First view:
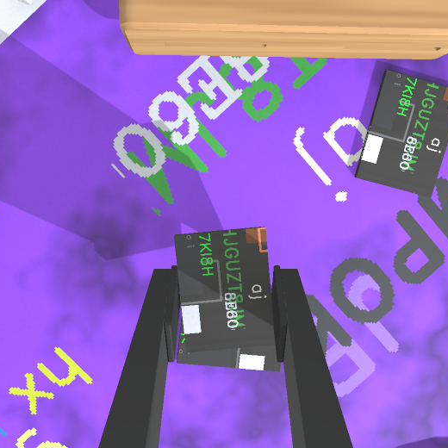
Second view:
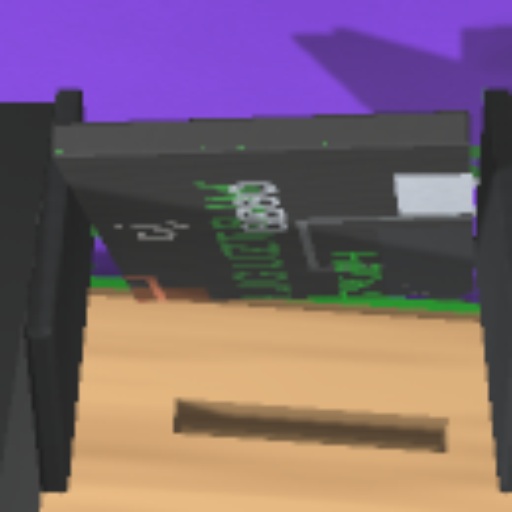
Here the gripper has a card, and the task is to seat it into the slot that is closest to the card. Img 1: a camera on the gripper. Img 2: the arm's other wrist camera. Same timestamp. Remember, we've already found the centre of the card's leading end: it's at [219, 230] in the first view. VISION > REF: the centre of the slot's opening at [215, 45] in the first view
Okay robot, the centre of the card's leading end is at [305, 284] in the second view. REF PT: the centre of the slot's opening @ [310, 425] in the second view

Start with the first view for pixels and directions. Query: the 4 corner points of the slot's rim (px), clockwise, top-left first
[164, 42], [266, 44], [264, 47], [165, 46]

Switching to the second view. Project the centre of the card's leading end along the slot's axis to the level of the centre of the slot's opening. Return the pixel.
[301, 422]

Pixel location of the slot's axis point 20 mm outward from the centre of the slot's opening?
[313, 374]

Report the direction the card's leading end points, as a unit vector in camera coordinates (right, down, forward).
[0.09, 0.39, 0.92]

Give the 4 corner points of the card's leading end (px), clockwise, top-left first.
[139, 274], [474, 266], [475, 294], [138, 303]

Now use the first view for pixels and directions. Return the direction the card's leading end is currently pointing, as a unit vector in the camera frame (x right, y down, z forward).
[-0.09, -0.99, -0.13]

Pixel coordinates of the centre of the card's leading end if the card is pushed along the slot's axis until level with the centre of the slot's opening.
[219, 45]

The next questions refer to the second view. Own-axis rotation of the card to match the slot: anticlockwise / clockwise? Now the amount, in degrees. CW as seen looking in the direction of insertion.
Clockwise, 4°

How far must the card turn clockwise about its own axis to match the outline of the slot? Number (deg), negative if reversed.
4

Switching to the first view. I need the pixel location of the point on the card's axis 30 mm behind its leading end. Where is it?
[230, 340]

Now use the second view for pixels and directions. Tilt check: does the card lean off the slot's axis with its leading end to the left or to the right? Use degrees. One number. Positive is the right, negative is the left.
5

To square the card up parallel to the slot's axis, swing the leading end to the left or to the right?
Left

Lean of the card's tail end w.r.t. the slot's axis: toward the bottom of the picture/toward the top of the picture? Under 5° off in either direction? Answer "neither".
neither

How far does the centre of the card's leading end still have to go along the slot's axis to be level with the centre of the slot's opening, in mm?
46.4 mm

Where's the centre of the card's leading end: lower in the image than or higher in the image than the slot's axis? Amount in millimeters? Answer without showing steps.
Higher, 0.3 mm

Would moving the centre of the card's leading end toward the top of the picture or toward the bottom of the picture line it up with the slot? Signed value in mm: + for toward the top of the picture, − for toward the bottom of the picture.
-0.3

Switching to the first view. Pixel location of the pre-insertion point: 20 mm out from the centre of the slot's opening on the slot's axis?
[216, 127]

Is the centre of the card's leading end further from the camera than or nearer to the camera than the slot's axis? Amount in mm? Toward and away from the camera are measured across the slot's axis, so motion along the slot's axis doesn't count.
Further, 0.2 mm
